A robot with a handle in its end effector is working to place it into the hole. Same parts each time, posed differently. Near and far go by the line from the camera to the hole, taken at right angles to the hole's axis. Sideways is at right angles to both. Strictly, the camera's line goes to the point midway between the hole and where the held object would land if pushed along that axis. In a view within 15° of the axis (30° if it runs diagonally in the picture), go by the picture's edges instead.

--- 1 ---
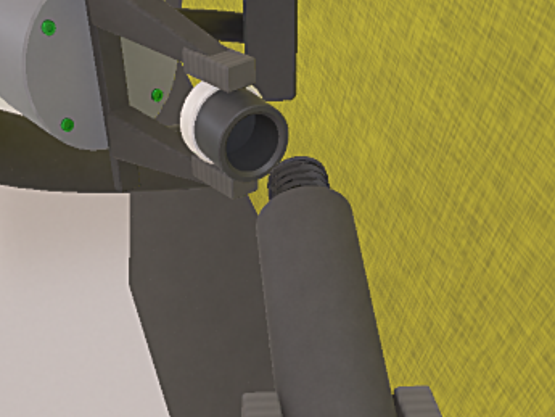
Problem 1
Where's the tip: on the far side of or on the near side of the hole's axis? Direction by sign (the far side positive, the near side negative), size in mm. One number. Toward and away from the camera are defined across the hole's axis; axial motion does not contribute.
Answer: 0.1
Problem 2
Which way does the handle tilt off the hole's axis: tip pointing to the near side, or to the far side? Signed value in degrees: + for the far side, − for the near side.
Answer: 4.7
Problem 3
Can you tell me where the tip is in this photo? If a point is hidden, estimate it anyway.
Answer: (296, 178)

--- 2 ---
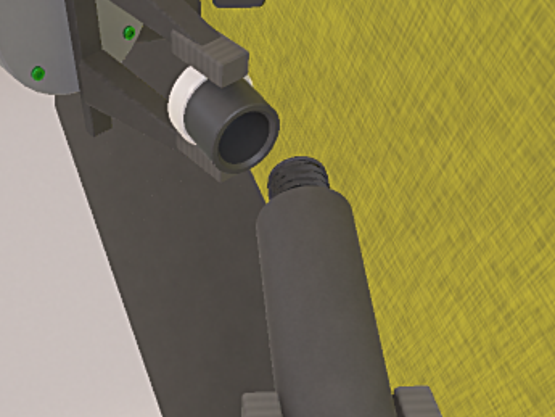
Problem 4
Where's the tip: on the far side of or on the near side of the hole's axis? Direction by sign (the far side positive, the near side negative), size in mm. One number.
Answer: -3.5
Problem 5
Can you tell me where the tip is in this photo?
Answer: (296, 178)
